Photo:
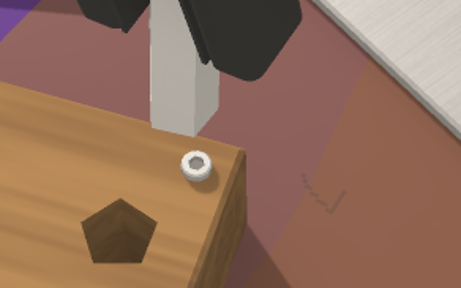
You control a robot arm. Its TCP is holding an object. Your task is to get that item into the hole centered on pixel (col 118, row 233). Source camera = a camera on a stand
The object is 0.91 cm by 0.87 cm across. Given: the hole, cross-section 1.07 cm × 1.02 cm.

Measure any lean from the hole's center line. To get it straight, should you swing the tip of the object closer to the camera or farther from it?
farther
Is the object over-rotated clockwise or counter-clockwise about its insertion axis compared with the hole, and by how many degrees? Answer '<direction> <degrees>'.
clockwise 14
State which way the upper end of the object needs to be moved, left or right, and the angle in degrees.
Left, 3 degrees
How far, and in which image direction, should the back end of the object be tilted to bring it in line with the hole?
3° to the left
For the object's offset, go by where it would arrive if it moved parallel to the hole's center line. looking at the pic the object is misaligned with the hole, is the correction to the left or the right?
to the left
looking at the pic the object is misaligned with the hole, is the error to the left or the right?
to the right
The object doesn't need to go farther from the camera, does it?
No, it doesn't.
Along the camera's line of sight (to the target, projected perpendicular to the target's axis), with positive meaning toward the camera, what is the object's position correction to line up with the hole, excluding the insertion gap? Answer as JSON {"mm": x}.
{"mm": 4}
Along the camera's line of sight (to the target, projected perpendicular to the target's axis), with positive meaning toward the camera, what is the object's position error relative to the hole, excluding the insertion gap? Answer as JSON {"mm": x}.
{"mm": -4}
